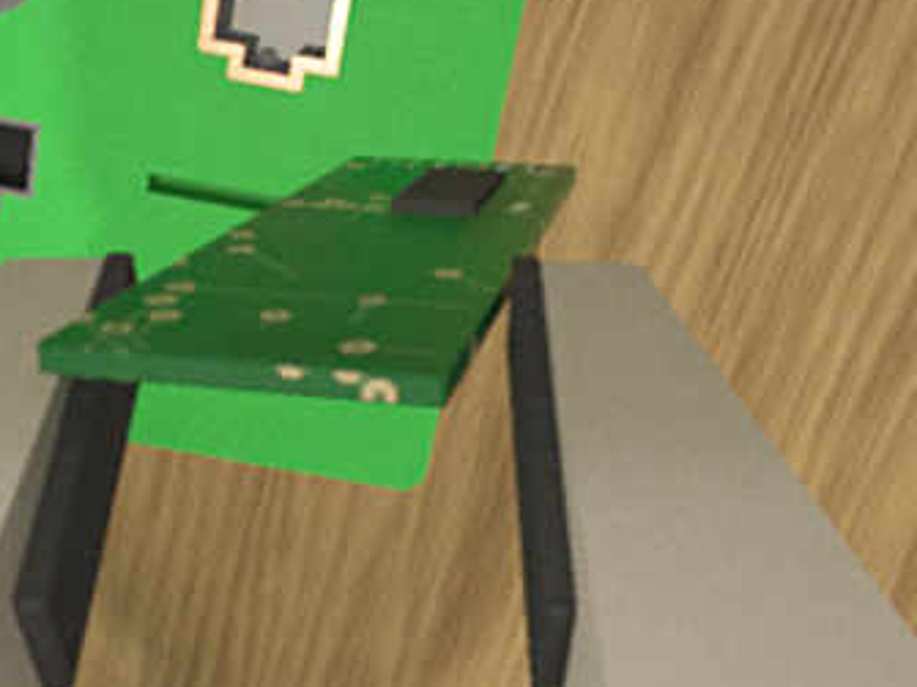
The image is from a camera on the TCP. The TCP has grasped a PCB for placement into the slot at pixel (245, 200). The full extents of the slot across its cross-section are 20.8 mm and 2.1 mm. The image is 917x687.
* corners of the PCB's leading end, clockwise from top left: x=357, y=155, x=576, y=165, x=575, y=182, x=357, y=172
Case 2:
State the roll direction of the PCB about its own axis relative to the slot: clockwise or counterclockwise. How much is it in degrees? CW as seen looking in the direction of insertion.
counterclockwise, 10.2°
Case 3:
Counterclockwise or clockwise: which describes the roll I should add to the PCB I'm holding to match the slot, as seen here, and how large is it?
Clockwise, 10.2°.
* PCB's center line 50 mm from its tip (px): x=300, y=314
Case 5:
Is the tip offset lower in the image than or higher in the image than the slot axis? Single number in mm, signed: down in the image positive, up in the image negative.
-6.2
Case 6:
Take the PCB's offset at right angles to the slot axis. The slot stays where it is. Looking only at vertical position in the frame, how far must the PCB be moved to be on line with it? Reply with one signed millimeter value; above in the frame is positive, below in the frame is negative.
-6.2 mm
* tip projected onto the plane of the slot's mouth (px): x=458, y=142
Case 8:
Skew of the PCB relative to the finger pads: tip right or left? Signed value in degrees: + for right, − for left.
12.6
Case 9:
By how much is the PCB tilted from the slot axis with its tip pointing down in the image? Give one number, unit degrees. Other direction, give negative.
0.8
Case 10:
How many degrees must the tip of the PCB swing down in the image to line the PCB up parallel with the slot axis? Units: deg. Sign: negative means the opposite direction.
-0.8
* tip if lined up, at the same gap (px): x=225, y=234
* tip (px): x=464, y=168
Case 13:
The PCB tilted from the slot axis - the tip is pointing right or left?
right
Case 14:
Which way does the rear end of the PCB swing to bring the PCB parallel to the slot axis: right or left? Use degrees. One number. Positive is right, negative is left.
12.6
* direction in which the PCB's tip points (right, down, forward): [0.23, -0.27, 0.93]
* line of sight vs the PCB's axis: 13.8°
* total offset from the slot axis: 23.0 mm
